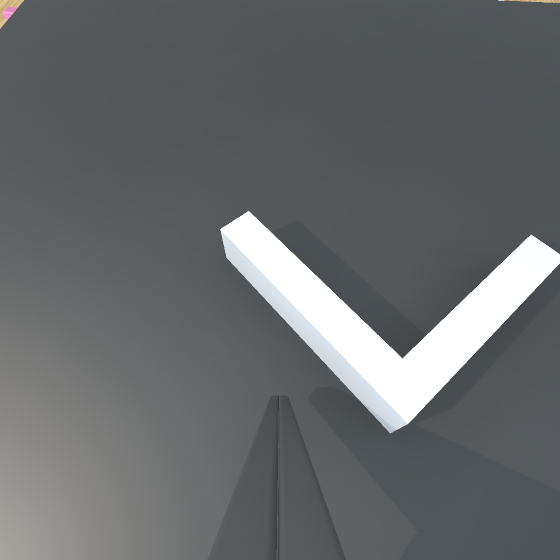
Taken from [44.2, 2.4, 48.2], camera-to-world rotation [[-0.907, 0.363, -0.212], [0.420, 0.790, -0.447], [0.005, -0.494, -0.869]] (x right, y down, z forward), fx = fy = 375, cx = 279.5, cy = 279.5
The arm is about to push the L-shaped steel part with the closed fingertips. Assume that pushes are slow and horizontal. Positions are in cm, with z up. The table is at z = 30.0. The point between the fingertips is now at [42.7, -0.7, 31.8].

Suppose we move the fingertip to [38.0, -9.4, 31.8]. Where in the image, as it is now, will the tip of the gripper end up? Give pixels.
[290, 217]

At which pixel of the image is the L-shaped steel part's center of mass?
[386, 314]

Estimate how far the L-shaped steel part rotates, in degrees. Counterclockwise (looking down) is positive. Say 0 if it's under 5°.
-23

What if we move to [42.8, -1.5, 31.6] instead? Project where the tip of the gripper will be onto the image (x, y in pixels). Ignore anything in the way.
[270, 384]
